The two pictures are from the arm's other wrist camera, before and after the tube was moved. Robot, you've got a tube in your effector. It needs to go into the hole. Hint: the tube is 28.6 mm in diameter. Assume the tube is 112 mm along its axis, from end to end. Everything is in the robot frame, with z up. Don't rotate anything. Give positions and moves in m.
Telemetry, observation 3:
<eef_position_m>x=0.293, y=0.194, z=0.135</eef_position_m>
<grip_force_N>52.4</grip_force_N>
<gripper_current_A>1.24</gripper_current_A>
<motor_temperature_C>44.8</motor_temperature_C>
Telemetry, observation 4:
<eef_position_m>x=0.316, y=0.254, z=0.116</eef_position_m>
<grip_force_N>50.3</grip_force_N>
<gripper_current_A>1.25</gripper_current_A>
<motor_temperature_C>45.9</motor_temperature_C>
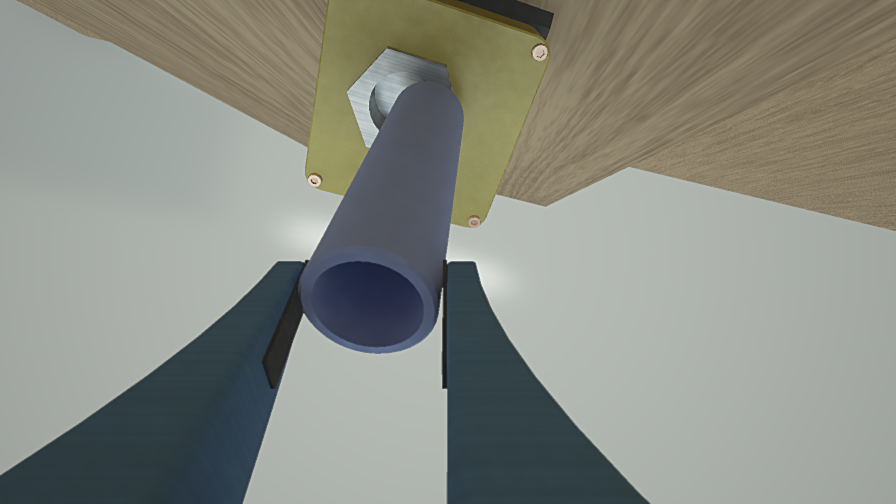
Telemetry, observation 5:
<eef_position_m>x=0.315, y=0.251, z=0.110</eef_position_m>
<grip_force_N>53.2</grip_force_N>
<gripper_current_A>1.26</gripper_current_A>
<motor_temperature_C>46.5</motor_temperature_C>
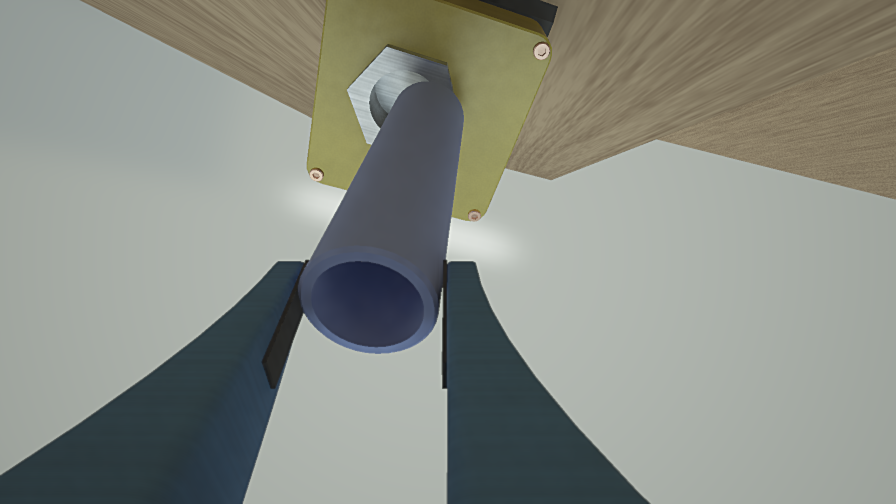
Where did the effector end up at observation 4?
x=0.316, y=0.254, z=0.116
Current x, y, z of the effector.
x=0.315, y=0.251, z=0.110
